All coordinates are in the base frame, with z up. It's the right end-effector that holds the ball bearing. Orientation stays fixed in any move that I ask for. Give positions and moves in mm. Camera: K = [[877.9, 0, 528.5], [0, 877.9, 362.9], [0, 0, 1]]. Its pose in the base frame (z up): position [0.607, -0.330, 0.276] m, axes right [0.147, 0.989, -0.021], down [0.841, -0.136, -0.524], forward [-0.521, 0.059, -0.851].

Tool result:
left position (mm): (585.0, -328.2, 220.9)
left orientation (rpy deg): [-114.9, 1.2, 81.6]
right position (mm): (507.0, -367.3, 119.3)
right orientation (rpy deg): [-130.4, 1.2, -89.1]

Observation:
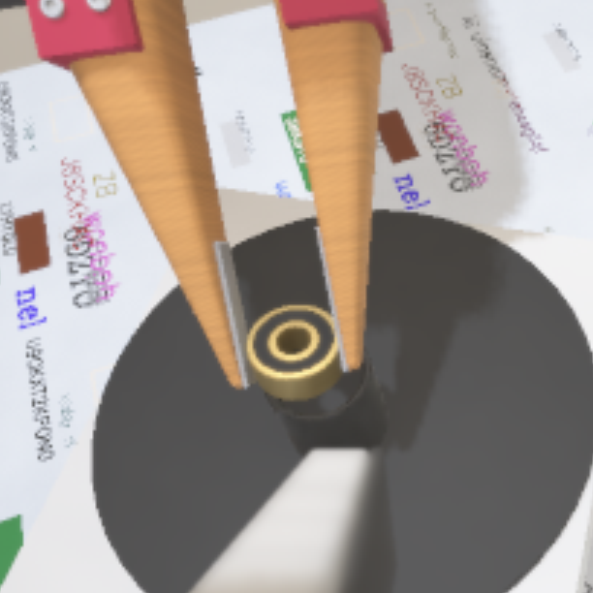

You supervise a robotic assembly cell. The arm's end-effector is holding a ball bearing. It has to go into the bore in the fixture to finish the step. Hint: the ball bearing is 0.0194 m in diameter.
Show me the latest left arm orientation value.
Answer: [-114.9, 1.2, 81.6]

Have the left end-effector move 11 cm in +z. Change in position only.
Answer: (0.0, 0.0, 110.0)

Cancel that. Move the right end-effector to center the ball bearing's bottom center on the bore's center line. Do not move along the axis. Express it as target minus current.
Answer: (-4.2, 1.0, 0.0)
